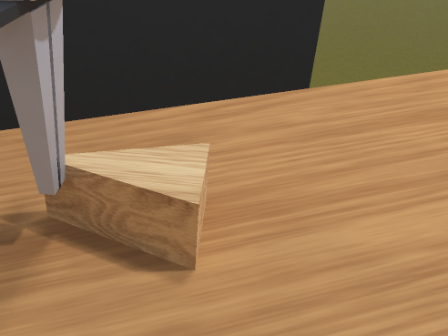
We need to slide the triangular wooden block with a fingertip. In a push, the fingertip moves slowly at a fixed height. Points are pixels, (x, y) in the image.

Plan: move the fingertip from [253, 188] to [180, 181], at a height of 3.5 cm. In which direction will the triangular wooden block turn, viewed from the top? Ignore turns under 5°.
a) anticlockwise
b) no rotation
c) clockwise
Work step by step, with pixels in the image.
In the image, it goes mostly left.
The center of mass is at [147, 197]. Projected to the push's height, it's at [147, 178].
The push's line passes through the center of mass.
Pushing left, through the center of mass, slides it with almost no turn.
Answer: b
